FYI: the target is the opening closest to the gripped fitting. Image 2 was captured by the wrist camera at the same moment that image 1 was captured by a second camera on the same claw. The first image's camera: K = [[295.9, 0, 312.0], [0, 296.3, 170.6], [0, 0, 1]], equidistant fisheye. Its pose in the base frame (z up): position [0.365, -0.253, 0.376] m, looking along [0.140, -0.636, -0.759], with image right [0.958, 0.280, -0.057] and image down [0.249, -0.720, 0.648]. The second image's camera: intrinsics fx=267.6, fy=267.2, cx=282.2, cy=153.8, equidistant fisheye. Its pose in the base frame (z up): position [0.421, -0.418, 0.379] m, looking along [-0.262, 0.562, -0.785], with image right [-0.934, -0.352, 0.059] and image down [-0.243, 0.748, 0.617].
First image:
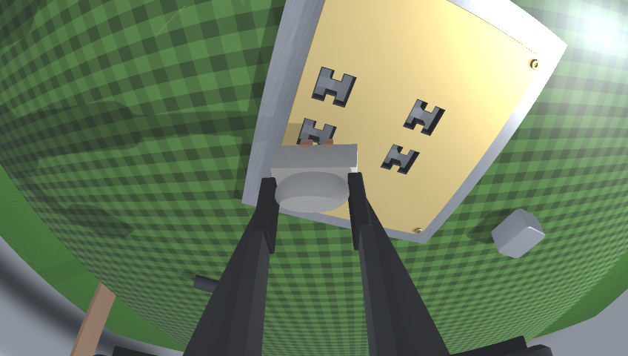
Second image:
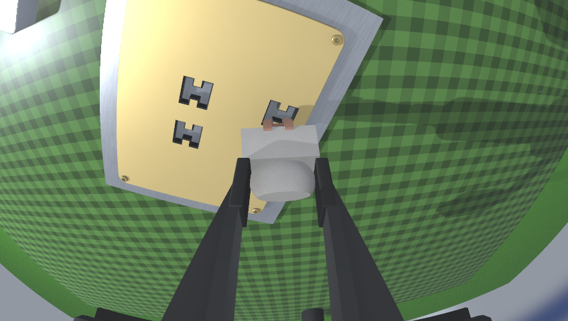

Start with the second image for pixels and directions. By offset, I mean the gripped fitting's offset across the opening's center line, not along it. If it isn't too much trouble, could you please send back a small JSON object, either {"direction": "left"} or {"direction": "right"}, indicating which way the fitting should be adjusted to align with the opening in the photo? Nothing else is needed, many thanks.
{"direction": "right"}
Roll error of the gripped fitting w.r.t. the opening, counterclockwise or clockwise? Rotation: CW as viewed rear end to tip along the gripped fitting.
Counterclockwise
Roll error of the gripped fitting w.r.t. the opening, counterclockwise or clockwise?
Counterclockwise
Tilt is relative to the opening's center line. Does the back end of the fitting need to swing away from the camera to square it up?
No
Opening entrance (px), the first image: (316, 135)
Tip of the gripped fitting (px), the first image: (318, 150)
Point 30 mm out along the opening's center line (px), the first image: (313, 170)
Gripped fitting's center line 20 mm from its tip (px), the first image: (315, 169)
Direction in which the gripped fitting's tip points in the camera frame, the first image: [0.09, -0.51, 0.85]
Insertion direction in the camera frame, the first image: [0.06, -0.65, 0.76]
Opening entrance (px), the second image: (279, 116)
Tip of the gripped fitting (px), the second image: (277, 126)
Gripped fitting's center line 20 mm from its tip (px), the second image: (279, 152)
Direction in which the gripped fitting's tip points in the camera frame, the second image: [-0.08, -0.74, 0.67]
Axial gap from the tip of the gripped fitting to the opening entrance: 13 mm
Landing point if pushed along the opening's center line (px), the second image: (276, 115)
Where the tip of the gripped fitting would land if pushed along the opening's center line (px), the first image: (319, 136)
